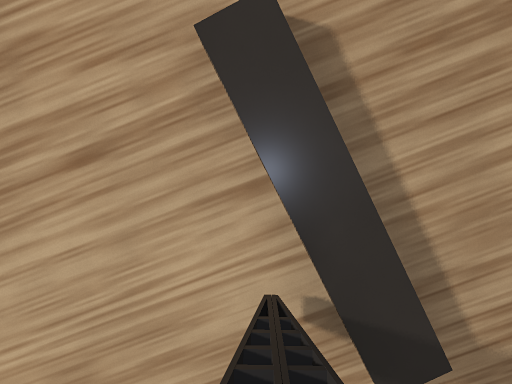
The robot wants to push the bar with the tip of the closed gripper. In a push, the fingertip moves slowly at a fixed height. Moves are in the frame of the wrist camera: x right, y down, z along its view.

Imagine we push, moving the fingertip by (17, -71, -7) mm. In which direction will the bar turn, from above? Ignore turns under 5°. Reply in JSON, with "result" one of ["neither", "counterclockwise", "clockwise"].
{"result": "clockwise"}
